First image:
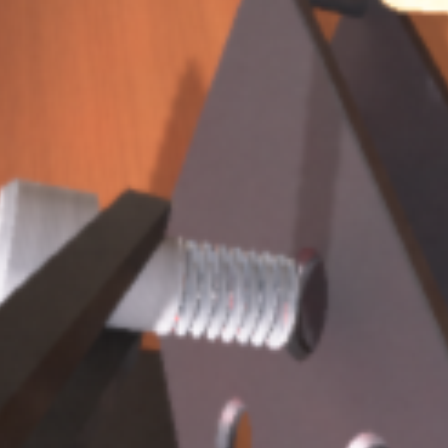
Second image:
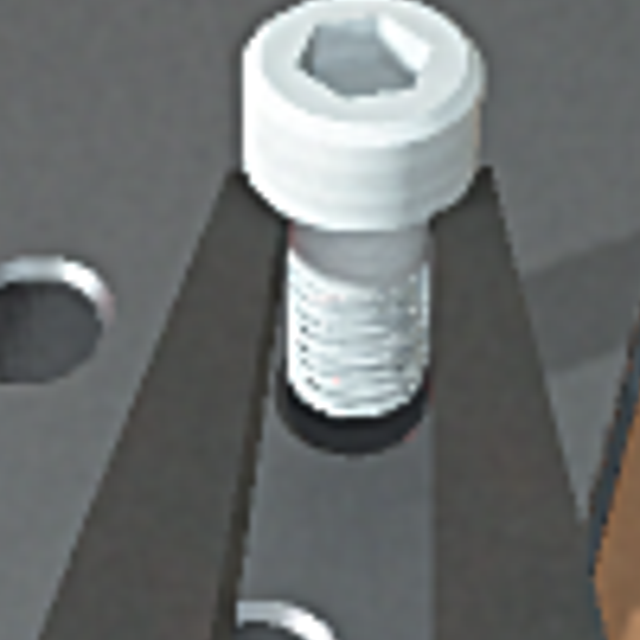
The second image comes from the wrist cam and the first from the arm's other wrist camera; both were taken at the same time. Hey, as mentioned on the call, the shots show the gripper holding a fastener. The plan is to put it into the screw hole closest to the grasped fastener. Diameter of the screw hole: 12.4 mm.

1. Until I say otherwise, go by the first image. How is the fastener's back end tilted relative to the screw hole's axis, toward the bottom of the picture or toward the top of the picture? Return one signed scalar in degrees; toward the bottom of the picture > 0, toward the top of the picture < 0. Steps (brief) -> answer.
Tip at (284, 302)
30 mm back along its center line: (36, 265)
If it were straight, that would be at (35, 283)
The difference has a component of 18.7 px toward the top of the picture
At about 8.83 px/mm, that's 18.7 / 8.83 = 2.1 mm
Its back end leans asin(2.1 / 30) = 4° that way, so its tip points toward the bottom of the picture
Answer: -4
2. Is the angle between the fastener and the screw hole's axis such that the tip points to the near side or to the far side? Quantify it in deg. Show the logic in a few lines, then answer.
If it were straight, the fastener would be seen about 68° from end-on
It's seen about 71° from end-on
Its back end leans 71 - 68 = 3° to the far side, so its tip points to the near side
Answer: 3° to the near side
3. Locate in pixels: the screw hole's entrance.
(303, 303)
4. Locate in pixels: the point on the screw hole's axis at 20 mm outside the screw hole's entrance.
(147, 291)
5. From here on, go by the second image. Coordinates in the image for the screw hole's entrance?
(357, 388)
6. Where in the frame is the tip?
(356, 370)
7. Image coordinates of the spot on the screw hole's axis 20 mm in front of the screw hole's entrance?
(352, 236)
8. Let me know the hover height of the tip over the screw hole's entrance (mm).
2.6
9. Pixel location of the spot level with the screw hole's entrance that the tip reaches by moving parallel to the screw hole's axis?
(357, 388)
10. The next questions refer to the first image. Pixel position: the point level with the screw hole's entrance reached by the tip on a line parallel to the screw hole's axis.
(303, 304)
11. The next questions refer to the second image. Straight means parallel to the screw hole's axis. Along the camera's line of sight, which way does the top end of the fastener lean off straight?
Away from the camera
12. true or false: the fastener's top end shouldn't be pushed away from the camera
true
